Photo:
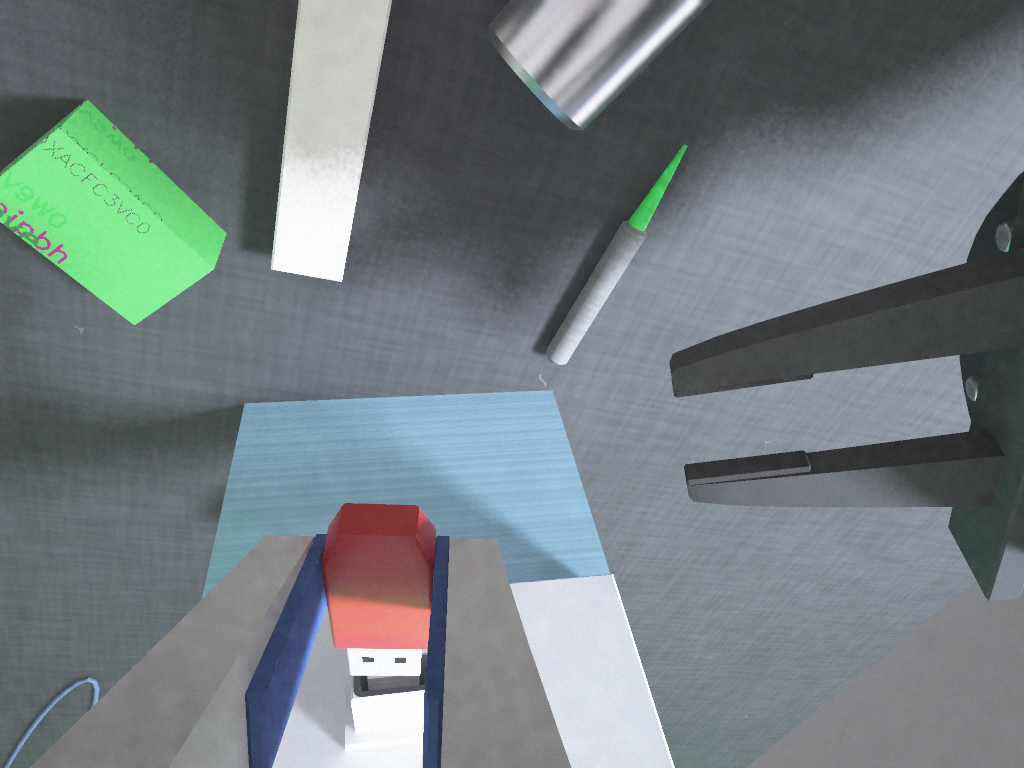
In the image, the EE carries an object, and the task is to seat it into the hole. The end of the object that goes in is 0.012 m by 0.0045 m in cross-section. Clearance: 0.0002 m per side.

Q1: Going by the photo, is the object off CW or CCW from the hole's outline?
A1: It's off 7° CW.
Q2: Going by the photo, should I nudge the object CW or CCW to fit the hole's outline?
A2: Nudge it 7° CCW.
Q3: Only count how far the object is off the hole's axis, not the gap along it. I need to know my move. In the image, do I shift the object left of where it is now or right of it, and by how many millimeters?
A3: Right of it, 1.1 mm
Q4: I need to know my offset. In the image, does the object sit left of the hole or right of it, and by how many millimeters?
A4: Left of it, 1.1 mm
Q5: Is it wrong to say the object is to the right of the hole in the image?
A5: Yes
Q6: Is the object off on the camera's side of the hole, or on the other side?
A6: the camera's side
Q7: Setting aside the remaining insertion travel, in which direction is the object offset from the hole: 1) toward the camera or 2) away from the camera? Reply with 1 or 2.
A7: 1
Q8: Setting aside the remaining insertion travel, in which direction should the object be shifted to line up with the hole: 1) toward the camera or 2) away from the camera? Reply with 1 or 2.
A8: 2
